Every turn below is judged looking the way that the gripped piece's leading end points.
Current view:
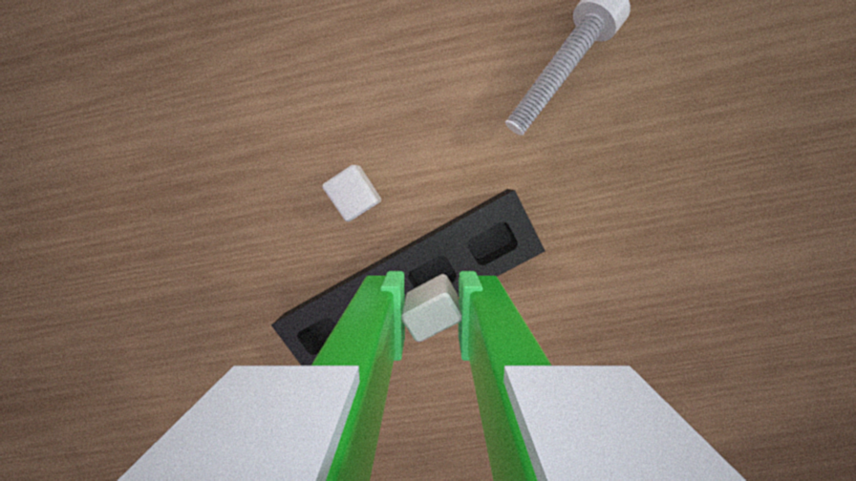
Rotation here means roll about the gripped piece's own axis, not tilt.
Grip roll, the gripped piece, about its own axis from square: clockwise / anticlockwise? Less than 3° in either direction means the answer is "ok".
Anticlockwise
